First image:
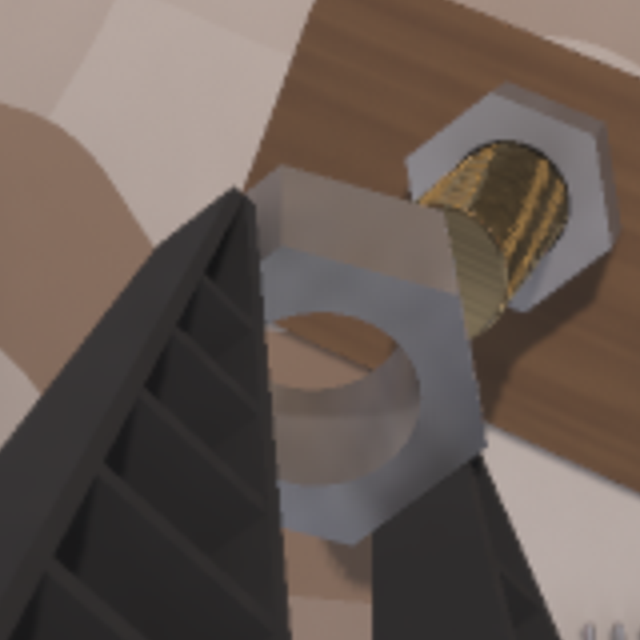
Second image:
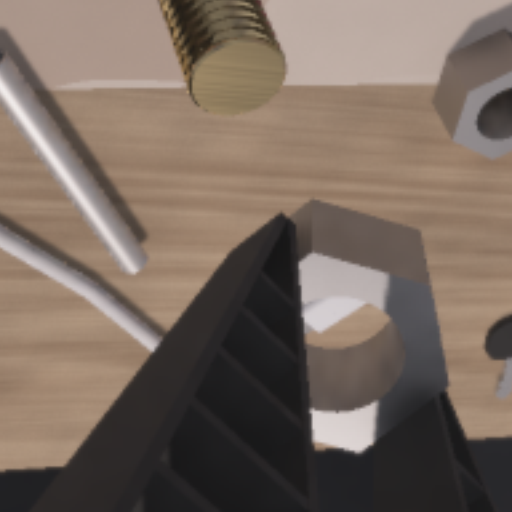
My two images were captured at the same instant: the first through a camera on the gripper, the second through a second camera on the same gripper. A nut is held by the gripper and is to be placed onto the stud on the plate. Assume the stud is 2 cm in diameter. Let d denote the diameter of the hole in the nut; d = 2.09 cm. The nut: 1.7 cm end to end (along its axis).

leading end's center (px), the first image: (315, 309)
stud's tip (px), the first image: (437, 276)
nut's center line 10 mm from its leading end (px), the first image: (316, 361)
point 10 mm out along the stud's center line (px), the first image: (422, 292)
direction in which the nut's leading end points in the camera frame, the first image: [-0.04, -0.35, 0.93]
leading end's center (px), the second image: (334, 294)
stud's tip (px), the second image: (238, 79)
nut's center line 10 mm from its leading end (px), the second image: (335, 329)
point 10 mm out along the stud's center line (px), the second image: (251, 114)
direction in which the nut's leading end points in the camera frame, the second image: [-0.04, -0.35, 0.93]
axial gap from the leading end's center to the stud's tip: 49 mm
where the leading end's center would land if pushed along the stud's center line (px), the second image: (258, 100)
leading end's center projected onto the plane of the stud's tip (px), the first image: (410, 227)
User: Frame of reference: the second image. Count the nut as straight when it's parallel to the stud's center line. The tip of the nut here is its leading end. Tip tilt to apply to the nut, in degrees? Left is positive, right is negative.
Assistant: +11°
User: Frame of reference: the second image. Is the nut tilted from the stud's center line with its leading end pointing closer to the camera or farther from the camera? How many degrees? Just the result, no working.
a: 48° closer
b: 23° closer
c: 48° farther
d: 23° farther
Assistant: d
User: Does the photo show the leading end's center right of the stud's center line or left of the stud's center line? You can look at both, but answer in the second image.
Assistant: right
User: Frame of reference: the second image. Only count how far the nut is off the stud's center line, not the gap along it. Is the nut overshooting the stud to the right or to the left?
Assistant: right
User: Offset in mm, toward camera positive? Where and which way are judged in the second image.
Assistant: -7 mm
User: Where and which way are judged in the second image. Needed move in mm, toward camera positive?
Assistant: 7 mm
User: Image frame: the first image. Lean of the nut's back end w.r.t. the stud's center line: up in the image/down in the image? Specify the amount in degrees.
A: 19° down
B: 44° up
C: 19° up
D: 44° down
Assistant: A
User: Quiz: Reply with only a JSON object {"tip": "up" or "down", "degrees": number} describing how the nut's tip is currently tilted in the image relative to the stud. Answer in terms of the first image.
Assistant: {"tip": "up", "degrees": 19}
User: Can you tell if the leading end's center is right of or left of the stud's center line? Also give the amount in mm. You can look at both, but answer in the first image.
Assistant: 4 mm left
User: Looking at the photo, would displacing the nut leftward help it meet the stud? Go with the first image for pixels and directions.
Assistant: No
